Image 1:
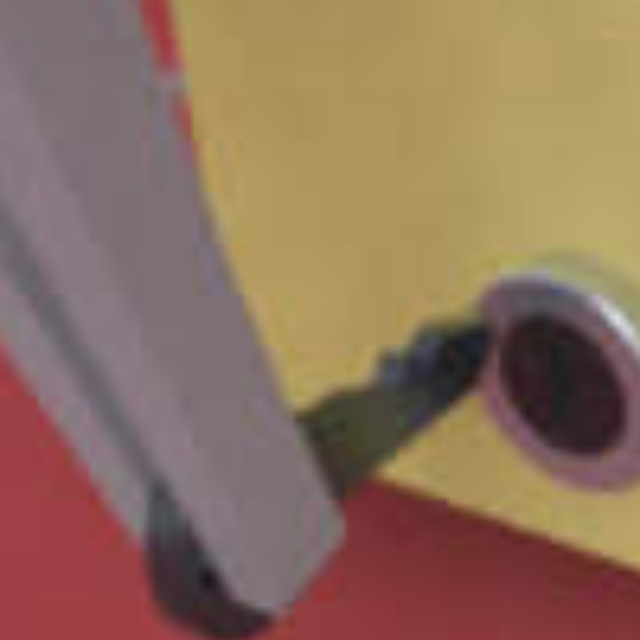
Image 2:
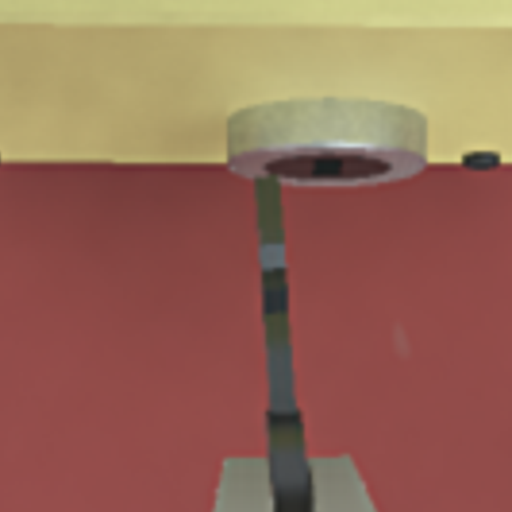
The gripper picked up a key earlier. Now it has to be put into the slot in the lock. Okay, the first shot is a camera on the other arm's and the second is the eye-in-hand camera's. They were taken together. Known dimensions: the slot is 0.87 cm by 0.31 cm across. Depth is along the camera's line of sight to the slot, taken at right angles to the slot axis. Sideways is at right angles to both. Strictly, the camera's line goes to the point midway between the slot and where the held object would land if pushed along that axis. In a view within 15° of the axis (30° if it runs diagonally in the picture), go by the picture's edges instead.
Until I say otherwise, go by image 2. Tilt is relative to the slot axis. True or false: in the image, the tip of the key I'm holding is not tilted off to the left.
False
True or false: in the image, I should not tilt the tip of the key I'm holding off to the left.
True
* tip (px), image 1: (482, 326)
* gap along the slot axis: 2.2 mm
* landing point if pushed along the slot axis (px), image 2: (266, 157)
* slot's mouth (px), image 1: (562, 387)
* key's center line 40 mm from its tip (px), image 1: (194, 560)
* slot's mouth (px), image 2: (327, 167)
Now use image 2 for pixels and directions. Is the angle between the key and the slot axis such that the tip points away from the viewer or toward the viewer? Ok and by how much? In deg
toward, 1°
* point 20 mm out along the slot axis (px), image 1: (421, 491)
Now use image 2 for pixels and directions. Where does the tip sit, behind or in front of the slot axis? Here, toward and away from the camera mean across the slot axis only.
in front
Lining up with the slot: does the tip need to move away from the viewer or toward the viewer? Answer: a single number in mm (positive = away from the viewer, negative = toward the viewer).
5.4
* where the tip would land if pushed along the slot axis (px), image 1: (497, 316)
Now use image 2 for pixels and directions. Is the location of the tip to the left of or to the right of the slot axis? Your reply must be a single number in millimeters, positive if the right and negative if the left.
-6.6
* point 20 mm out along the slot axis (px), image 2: (328, 349)
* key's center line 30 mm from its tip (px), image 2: (285, 460)
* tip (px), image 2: (266, 177)
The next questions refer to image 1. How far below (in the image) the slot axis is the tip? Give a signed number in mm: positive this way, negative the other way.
-8.4
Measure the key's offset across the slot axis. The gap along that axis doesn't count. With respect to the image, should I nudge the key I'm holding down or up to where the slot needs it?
down
